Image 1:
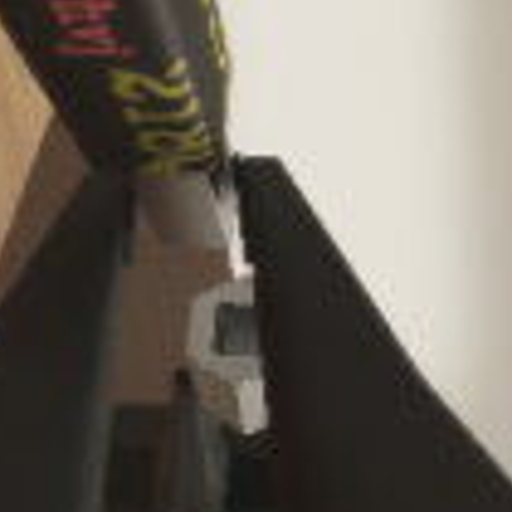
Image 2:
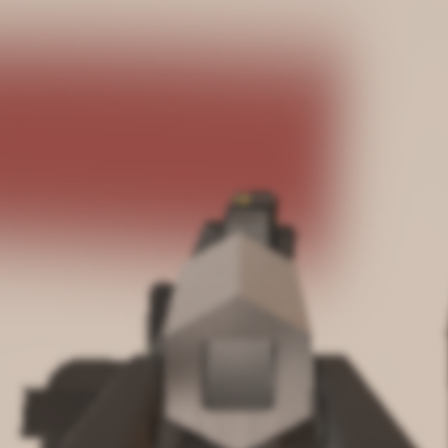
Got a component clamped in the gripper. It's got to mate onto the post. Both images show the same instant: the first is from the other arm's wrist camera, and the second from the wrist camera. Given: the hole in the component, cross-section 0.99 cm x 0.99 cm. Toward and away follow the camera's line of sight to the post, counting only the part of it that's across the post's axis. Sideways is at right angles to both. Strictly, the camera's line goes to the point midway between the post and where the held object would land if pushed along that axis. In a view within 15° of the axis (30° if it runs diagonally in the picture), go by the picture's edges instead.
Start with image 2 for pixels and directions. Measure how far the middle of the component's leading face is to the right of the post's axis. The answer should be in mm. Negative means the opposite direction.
0.8

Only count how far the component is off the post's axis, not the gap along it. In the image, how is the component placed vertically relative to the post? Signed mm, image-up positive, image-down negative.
-1.2 mm

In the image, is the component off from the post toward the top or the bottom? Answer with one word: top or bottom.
bottom

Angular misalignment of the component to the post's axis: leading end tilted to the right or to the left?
Left

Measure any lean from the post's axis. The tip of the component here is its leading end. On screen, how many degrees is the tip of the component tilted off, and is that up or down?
6°, up

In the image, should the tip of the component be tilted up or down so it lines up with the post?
down
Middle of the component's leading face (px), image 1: (241, 329)
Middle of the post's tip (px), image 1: (199, 210)
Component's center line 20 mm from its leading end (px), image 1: (245, 359)
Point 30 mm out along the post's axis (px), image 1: (223, 269)
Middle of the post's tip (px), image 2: (246, 243)
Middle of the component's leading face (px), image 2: (238, 297)
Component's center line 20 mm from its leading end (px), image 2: (238, 332)
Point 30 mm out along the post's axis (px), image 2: (242, 259)
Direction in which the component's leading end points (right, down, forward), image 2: [0.00, -0.33, 0.94]
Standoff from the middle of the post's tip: 69.8 mm
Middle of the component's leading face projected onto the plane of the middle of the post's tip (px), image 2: (250, 249)
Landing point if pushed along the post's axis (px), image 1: (192, 219)

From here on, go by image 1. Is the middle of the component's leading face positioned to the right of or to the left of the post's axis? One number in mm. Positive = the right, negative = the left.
-1.2
